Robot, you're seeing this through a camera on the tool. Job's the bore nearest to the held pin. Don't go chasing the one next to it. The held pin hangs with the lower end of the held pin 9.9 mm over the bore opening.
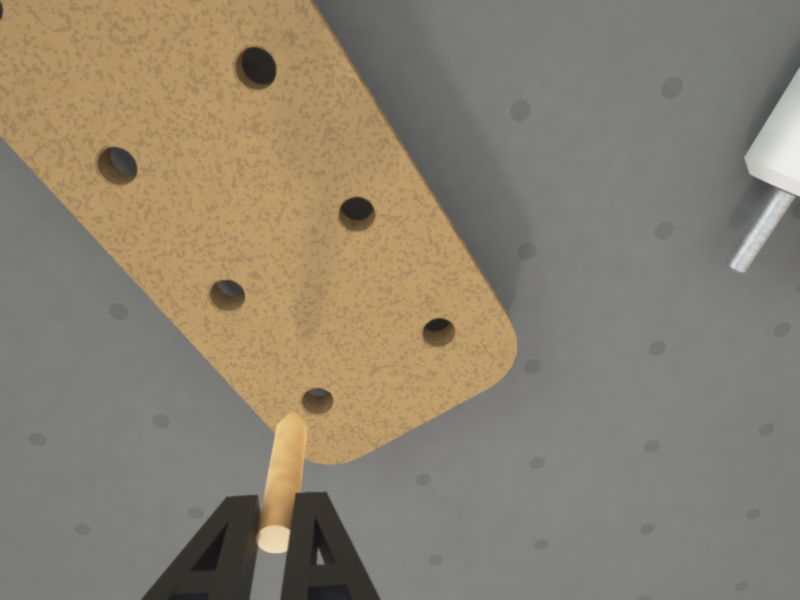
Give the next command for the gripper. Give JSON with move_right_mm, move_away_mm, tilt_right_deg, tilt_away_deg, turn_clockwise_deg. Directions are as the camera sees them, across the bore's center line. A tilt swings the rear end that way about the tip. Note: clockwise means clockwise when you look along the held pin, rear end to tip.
{"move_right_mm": 4.4, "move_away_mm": 2.7, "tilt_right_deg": 0, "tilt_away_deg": 0, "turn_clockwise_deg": 0}
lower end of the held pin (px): (293, 418)
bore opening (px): (317, 402)
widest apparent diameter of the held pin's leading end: 15 px
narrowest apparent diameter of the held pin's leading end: 12 px
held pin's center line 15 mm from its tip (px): (285, 471)
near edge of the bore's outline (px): (319, 389)
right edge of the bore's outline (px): (333, 403)
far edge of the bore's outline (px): (316, 415)
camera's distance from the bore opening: 13.6 cm
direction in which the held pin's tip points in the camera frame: [-0.06, -0.44, 0.89]
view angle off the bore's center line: 35.7°
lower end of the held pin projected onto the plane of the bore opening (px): (297, 389)
